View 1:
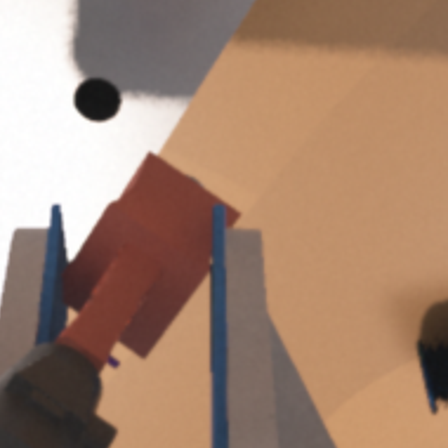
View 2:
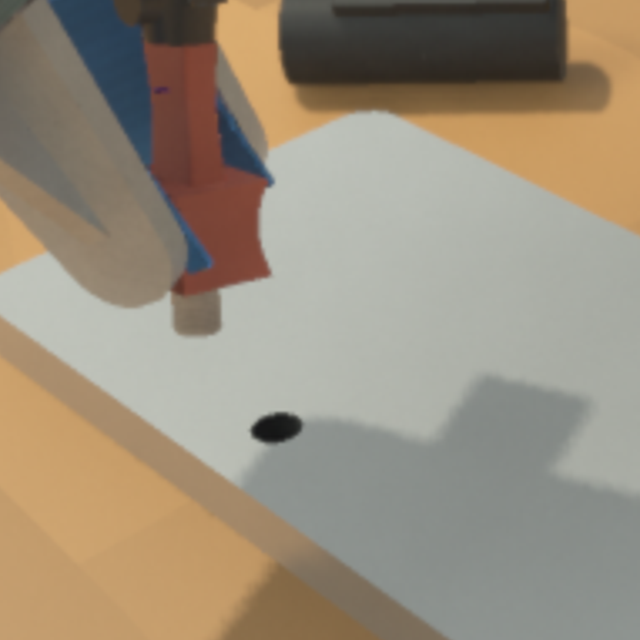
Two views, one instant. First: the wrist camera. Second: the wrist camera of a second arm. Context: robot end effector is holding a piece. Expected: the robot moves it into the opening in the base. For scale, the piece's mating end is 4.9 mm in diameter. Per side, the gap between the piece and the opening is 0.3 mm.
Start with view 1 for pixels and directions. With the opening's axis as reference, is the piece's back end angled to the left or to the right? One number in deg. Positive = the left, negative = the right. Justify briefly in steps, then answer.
Tip at [185, 194]
30 mm back along its center line: [60, 382]
If it were straight, that would be at [160, 392]
The difference has a component of 98.9 px to the left
At about 12.97 px/mm, that's 98.9 / 12.97 = 7.6 mm
Its back end leans asin(7.6 / 30) = 15° that way, so its tip points to the right
Answer: 15
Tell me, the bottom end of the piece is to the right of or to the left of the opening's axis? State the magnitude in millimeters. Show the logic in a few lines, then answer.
Tip at [185, 194], opening at [97, 100]
Gap along the axis ≈ 20.8 mm
Pushed straight in, it lands at [197, 105]
Its miss has a component of 99.0 px to the right
Scale that way ≈ 8.6 px/mm
Offset = 99.0 / 8.6 = 11.5 mm
Answer: right, 11.5 mm
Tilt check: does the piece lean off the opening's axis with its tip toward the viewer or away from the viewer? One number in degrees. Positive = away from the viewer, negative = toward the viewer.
-4
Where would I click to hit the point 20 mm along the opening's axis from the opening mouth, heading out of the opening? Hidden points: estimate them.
[70, 185]
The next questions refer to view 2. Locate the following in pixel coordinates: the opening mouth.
[276, 427]
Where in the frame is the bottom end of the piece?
[197, 329]
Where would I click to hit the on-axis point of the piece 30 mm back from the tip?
[179, 34]
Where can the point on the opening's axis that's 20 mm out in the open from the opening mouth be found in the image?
[249, 276]
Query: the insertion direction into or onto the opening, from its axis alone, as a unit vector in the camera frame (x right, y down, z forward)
[0.06, 0.79, 0.61]
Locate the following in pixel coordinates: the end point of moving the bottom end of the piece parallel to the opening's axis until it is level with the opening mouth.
[230, 490]
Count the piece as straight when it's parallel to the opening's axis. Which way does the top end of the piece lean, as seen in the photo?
Right
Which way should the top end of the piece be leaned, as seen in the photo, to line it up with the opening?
Left
